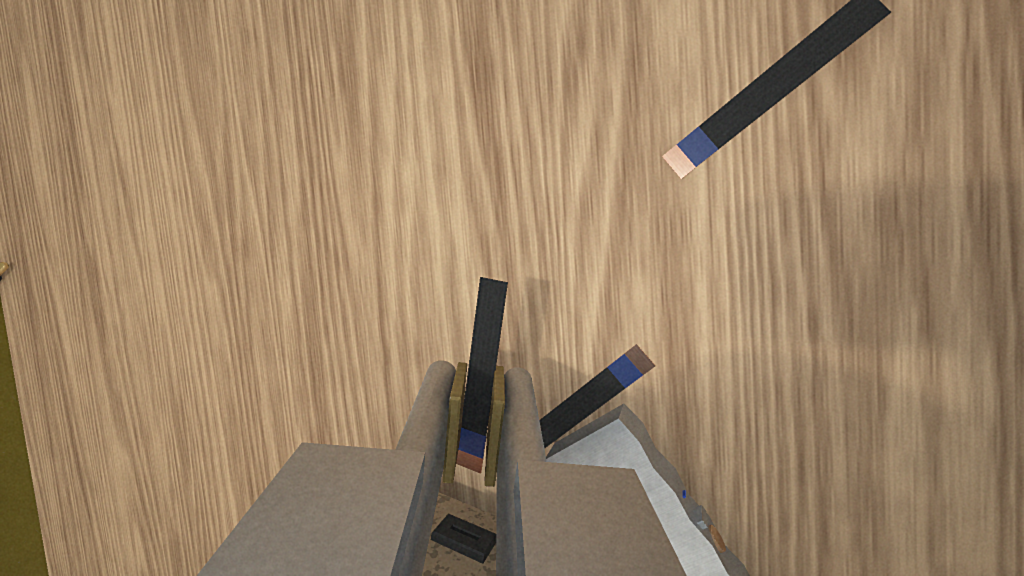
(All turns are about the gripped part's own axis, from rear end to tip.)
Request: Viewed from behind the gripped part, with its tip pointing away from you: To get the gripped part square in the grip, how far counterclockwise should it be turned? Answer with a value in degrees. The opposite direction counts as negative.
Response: 25
